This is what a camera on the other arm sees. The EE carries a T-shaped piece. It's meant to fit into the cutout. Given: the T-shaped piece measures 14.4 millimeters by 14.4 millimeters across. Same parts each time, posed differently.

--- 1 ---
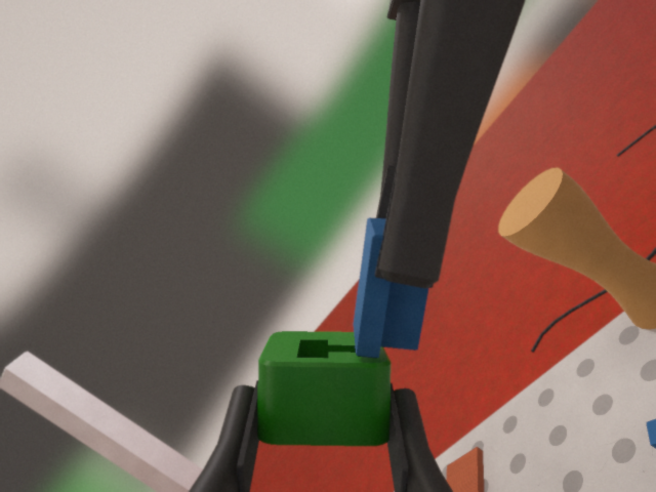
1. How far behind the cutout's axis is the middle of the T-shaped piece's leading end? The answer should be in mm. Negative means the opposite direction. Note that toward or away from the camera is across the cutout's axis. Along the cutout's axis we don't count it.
-1
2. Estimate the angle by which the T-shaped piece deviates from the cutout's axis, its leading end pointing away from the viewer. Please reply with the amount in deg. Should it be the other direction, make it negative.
16
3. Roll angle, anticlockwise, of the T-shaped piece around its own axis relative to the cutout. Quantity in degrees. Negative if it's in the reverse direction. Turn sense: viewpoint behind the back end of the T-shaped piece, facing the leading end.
0
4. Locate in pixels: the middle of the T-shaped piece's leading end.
(385, 343)
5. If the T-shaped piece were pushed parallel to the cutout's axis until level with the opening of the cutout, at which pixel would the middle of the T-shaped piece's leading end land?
(384, 351)

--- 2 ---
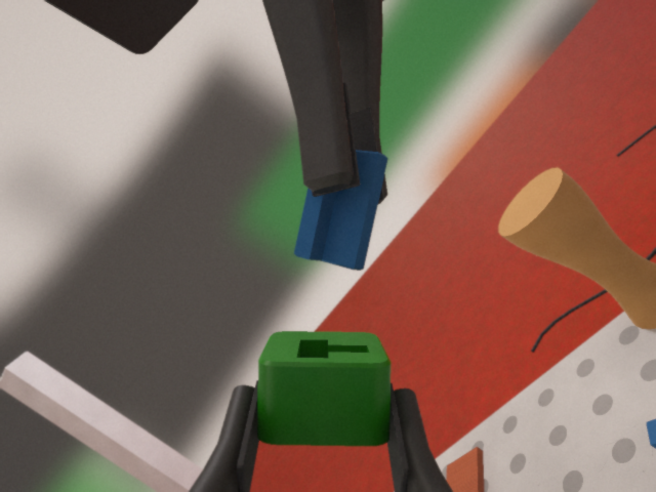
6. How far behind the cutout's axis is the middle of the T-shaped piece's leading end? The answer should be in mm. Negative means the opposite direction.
4
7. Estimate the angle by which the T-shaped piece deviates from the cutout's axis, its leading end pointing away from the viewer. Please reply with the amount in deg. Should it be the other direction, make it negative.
0
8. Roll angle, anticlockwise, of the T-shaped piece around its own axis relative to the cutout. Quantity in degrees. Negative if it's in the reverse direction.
-36
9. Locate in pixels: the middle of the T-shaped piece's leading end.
(334, 264)
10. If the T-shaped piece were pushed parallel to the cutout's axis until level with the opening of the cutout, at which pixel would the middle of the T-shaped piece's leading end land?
(332, 343)

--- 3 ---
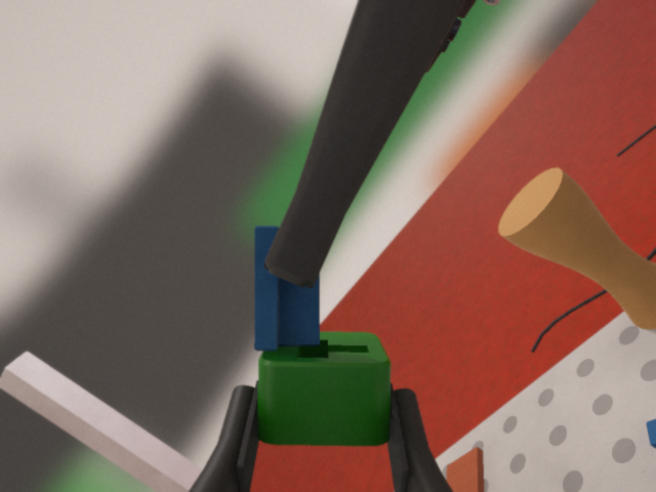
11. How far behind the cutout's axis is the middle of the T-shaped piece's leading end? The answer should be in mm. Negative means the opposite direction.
1
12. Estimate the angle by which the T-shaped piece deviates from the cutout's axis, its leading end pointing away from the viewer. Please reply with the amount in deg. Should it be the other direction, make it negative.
-2
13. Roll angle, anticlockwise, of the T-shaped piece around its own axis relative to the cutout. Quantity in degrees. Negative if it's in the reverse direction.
0
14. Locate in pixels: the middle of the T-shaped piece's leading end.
(289, 344)
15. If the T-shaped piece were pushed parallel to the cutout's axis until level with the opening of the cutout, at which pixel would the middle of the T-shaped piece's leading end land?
(289, 347)
